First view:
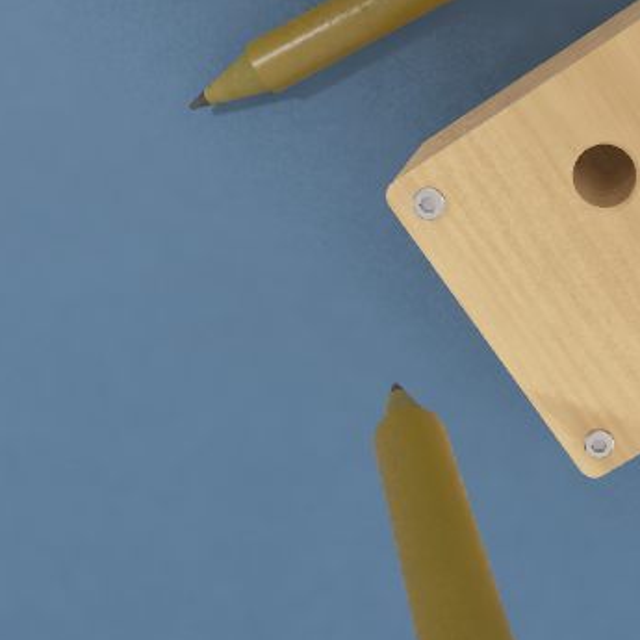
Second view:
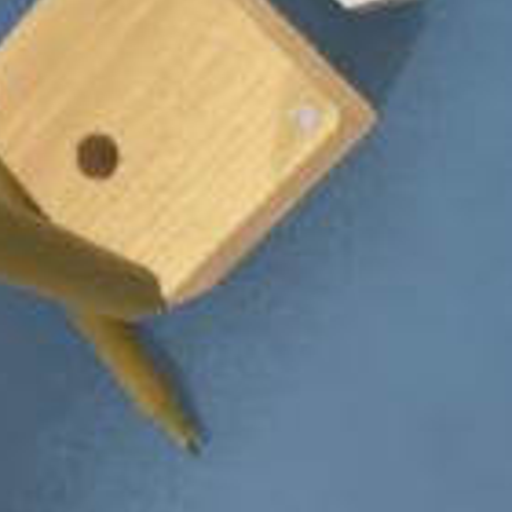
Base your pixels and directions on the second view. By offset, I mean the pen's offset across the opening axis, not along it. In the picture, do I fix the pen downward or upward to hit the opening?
Fix it upward in the picture.
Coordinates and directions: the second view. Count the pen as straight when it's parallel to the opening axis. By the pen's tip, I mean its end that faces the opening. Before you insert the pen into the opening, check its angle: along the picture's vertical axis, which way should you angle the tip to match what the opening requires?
Up
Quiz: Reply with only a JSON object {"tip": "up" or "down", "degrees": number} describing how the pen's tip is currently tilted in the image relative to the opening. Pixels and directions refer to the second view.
{"tip": "down", "degrees": 15.8}
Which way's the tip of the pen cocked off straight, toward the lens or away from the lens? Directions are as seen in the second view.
Away
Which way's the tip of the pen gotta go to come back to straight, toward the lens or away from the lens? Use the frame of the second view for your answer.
Toward
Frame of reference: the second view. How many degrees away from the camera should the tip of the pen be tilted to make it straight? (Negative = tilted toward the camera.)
-7.3°
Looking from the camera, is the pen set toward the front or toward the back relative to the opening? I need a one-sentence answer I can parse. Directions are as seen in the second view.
It is set toward the front.
